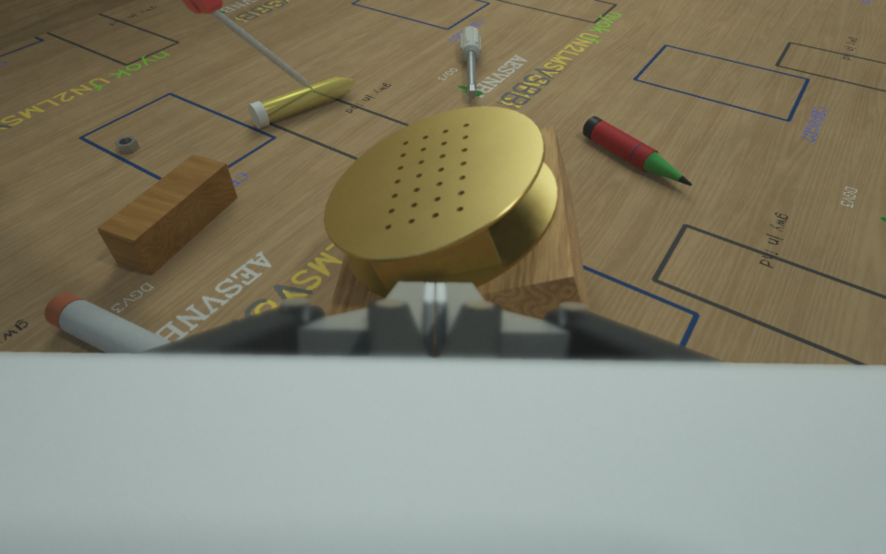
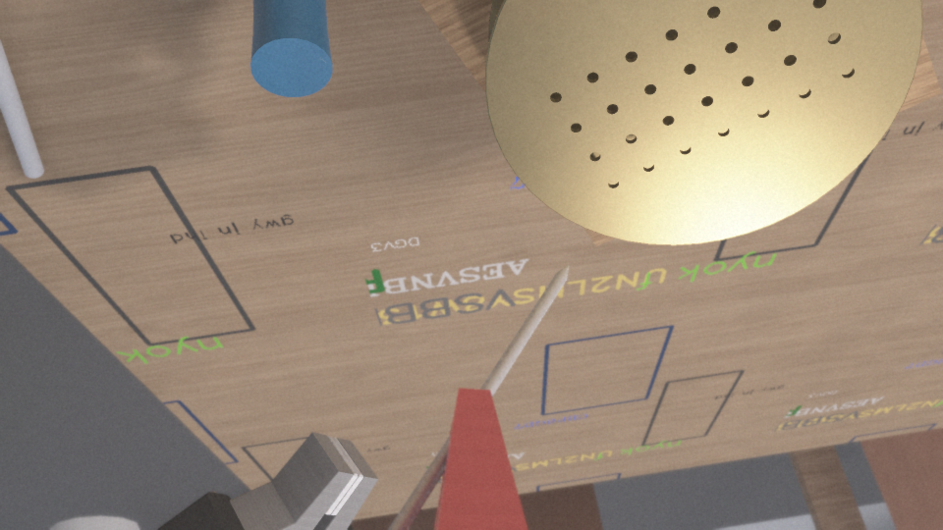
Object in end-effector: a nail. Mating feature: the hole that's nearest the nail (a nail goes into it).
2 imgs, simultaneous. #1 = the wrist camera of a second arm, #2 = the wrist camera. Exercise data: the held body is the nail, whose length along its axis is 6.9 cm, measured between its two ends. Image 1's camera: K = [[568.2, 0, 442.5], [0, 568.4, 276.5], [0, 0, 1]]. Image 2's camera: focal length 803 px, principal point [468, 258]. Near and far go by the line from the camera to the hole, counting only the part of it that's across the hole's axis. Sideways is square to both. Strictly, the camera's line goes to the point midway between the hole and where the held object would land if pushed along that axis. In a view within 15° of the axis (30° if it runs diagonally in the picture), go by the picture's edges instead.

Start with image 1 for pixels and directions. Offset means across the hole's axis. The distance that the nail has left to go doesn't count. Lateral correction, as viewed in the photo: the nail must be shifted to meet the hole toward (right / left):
Left
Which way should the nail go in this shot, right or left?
It should go left.
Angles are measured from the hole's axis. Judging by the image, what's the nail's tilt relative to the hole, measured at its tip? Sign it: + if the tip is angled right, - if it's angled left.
21°
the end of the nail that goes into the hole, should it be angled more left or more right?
left
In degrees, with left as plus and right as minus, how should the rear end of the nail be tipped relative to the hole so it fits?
-21°
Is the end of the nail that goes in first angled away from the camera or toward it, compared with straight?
away
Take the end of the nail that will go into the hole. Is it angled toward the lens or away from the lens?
Away from the lens
